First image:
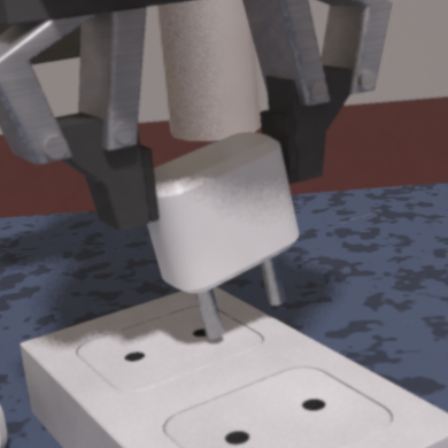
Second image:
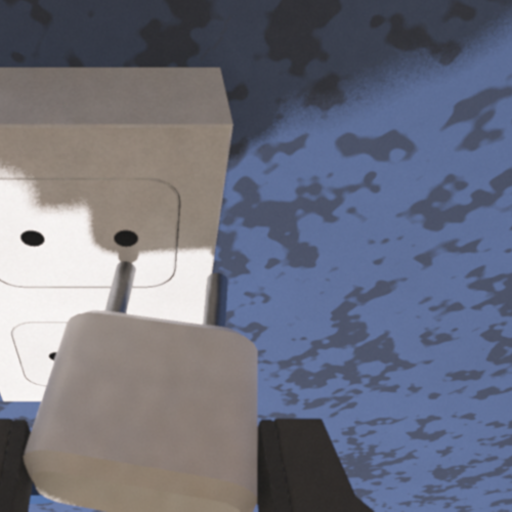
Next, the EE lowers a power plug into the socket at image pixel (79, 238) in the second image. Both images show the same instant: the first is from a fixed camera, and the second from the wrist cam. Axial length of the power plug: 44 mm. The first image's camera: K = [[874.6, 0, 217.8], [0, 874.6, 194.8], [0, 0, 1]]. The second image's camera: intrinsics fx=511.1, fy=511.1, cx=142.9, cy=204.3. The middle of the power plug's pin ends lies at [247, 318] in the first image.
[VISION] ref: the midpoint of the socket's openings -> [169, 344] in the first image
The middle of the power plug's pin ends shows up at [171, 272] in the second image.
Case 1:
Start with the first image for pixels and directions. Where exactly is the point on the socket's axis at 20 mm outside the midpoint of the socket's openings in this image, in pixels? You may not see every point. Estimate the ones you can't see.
[160, 268]

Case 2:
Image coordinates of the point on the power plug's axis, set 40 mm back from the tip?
[210, 171]

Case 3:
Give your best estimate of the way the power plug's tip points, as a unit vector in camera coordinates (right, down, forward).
[0.23, 0.90, 0.37]

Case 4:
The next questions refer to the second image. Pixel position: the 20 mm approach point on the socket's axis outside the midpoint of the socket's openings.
[68, 322]

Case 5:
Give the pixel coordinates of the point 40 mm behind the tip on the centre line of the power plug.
[139, 475]

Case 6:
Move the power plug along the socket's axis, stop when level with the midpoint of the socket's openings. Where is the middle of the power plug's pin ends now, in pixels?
[171, 260]

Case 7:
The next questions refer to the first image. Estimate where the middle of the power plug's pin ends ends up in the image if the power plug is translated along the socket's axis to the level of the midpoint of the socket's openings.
[248, 330]

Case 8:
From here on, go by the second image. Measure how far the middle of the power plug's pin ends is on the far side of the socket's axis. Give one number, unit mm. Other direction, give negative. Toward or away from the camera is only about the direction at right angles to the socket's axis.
6

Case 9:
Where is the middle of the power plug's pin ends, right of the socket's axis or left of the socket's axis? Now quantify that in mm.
Right, 19 mm

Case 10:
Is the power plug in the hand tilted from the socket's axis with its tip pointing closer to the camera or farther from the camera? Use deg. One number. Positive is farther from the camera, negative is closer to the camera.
-0.6

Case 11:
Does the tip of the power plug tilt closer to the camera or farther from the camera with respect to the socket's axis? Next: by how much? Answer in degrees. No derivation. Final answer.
Closer, 0.6 degrees

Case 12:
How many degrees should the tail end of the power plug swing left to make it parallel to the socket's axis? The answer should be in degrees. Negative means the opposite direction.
-9.4

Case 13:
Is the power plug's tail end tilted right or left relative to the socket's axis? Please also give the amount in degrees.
Left, 9.4 degrees

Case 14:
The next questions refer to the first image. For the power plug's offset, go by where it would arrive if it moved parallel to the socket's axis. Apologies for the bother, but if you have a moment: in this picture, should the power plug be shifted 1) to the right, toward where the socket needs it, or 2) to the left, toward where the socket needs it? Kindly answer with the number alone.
2

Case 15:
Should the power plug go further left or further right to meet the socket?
left

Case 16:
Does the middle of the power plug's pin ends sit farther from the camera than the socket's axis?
Yes
